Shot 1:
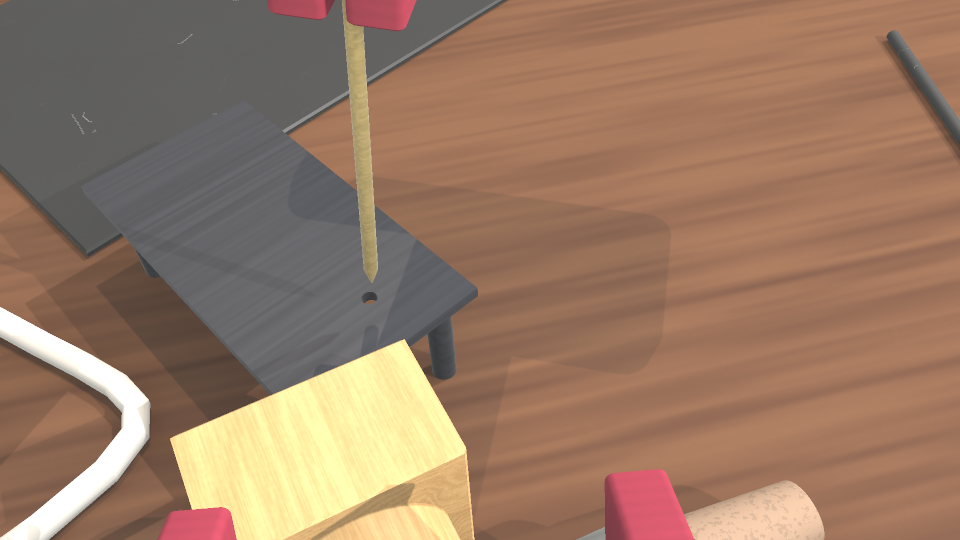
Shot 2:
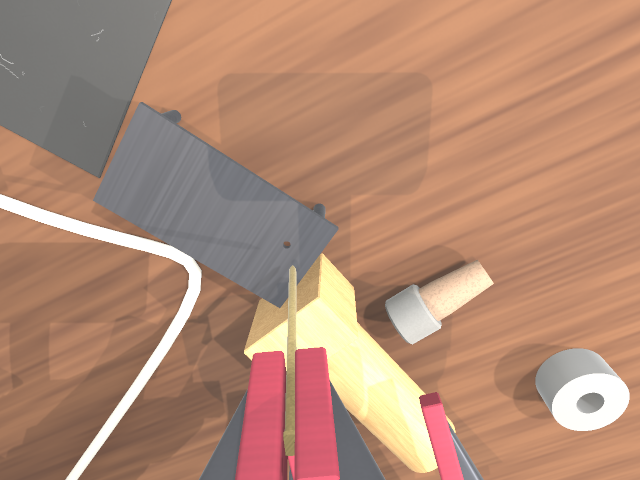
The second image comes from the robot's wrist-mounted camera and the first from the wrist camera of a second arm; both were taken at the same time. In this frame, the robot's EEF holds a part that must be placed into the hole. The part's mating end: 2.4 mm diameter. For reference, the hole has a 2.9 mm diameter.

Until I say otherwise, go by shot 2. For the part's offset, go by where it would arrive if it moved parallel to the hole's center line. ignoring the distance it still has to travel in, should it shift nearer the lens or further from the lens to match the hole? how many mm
nearer the lens, 2.9 mm

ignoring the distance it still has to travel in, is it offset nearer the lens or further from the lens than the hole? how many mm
further from the lens, 2.9 mm

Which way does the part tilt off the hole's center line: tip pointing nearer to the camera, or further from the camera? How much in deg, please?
further, 2°

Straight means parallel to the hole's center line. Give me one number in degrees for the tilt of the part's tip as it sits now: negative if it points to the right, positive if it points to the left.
+5°

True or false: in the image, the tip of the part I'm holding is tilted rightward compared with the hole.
False
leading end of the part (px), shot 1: [371, 282]
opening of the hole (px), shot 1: [369, 298]
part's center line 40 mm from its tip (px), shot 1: [358, 94]
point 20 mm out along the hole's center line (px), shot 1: [353, 221]
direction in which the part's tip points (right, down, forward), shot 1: [-0.05, 0.65, 0.76]
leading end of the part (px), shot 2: [292, 265]
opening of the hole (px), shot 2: [286, 244]
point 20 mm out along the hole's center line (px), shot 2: [280, 269]
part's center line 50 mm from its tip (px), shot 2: [291, 355]
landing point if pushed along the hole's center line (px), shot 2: [294, 254]
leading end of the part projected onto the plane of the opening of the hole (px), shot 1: [378, 316]

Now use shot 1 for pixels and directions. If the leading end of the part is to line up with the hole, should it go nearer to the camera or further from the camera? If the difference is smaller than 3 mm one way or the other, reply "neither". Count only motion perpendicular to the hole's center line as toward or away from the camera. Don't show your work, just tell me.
further

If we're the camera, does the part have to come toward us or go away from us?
away from us
